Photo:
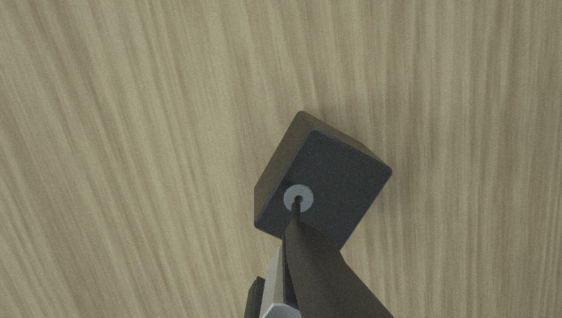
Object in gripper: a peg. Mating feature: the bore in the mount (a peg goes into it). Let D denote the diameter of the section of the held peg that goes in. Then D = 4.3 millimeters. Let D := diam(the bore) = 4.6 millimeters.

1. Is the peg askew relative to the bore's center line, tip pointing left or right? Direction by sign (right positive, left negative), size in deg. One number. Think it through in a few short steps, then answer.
Tip at (296, 205)
50 mm back along its center line: (290, 283)
If it were straight, that would be at (314, 272)
The difference has a component of 25.5 px left
At about 3.02 px/mm, that's 25.5 / 3.02 = 8.4 mm
Its back end leans asin(8.4 / 50) = 10° that way, so its tip points right
Answer: 10
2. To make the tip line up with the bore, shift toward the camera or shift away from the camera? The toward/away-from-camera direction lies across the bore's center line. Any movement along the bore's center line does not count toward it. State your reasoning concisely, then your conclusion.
Tip at (296, 205), bore at (298, 199)
Gap along the axis ≈ 9.6 mm
Pushed straight in, it lands at (293, 197)
Its miss has a component of 3.7 px toward the camera
Scale that way ≈ 1.83 px/mm
Offset = 3.7 / 1.83 = 2.0 mm
Answer: away
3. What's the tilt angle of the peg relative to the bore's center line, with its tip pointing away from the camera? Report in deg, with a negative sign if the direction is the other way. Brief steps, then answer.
Tip at (296, 205)
50 mm back along its center line: (290, 283)
If it were straight, that would be at (314, 272)
The difference has a component of 5.2 px away from the camera
At about 2.52 px/mm, that's 5.2 / 2.52 = 2.1 mm
Its back end leans asin(2.1 / 50) = 2° that way, so its tip points toward the camera
Answer: -2
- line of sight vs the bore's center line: 26°
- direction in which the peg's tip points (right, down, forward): [0.07, -0.39, 0.92]
